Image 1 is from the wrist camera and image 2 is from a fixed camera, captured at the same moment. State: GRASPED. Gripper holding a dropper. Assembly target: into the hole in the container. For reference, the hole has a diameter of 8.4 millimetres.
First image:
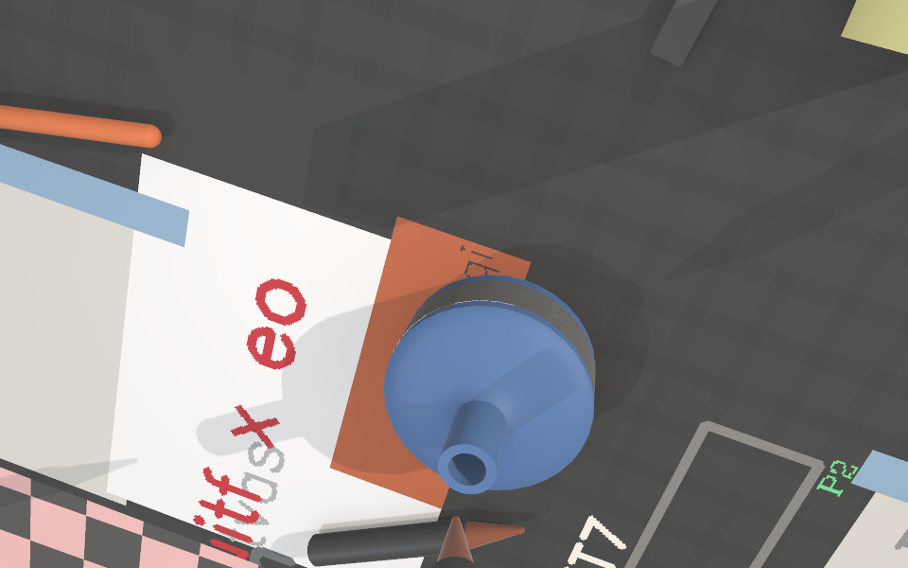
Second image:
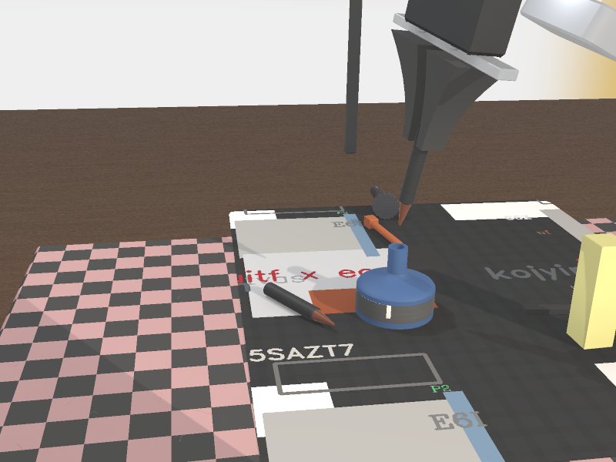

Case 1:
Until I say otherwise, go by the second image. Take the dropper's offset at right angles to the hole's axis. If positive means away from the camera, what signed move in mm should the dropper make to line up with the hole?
+0.6 mm
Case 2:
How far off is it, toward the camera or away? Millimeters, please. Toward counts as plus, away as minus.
+0.6 mm
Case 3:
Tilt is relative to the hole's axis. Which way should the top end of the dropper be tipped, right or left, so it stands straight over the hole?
It should be tipped left.
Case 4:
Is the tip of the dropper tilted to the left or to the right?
The tip is tilted to the left.
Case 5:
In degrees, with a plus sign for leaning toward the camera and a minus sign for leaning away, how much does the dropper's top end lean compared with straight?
+5°
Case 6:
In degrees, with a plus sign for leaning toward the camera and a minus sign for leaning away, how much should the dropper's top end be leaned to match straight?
-5°
